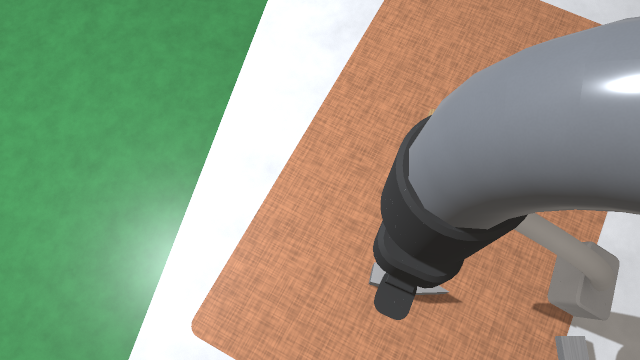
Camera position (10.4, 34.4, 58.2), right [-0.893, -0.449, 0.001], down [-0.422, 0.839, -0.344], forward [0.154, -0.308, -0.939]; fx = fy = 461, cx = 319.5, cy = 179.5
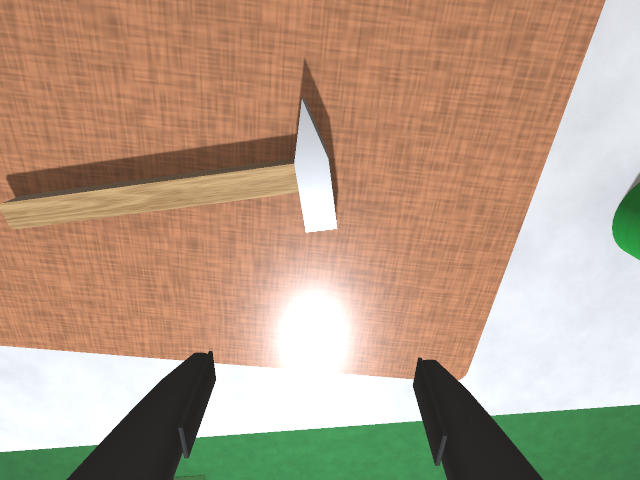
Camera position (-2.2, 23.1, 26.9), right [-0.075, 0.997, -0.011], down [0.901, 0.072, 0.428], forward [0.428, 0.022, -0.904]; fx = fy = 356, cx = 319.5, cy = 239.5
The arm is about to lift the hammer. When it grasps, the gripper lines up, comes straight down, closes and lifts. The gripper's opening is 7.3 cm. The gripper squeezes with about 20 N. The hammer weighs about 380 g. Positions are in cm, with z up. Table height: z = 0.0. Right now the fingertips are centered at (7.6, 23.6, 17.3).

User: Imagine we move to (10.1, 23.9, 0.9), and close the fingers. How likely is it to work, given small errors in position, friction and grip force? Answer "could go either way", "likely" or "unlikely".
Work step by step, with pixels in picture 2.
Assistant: Open fingertips: (276, 238) and (366, 241)
Their height above the table: 0.9 cm
Way in: clear.
Between the pads: nothing. They close 0.6 cm to the side of it.
Answer: unlikely
